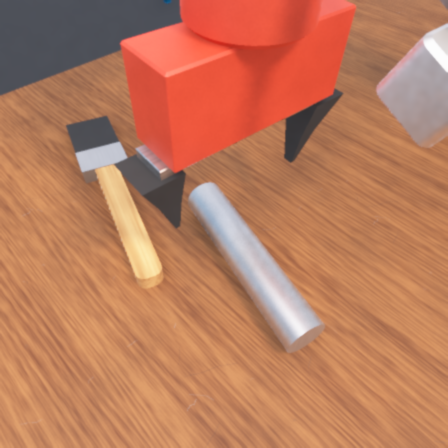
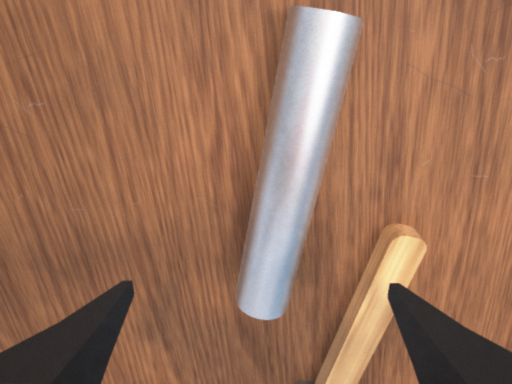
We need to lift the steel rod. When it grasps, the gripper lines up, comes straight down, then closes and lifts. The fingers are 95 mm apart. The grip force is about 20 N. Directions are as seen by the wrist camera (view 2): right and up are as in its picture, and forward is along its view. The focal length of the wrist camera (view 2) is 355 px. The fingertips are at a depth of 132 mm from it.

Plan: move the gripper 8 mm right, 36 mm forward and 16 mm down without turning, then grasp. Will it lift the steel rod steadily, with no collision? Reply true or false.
false

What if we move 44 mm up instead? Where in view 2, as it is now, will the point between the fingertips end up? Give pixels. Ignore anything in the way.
(260, 169)

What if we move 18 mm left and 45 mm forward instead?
(222, 263)
